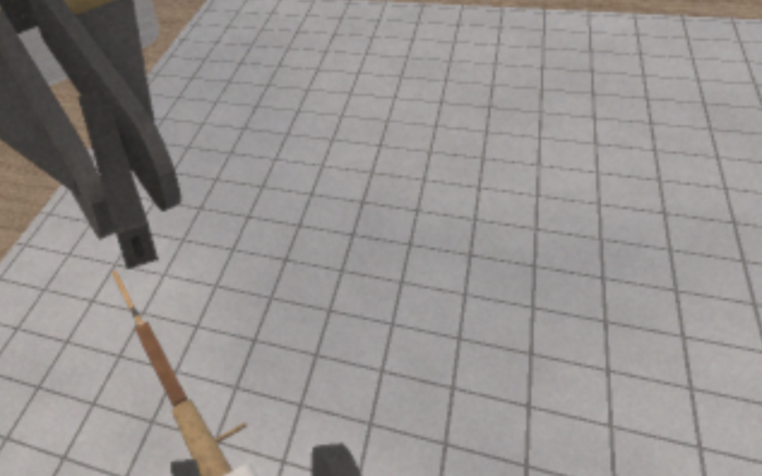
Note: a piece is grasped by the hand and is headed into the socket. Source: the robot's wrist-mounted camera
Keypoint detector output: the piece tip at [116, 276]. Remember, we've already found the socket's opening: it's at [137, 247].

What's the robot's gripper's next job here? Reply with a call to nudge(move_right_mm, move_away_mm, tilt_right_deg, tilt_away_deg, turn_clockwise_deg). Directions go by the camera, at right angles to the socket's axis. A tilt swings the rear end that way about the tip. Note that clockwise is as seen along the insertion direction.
nudge(3.8, -0.9, -11, -19, 4)

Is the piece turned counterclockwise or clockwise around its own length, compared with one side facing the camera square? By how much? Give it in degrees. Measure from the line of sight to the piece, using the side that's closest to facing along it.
Unclear from this view: somewhere between 22.0° clockwise and 7.0° counterclockwise. I'd look again from closer, or from another side.
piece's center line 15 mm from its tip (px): [168, 380]
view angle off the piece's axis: 63.8°
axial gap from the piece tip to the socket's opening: 3.0 mm
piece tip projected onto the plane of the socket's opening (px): [111, 260]
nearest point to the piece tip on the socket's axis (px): [142, 262]
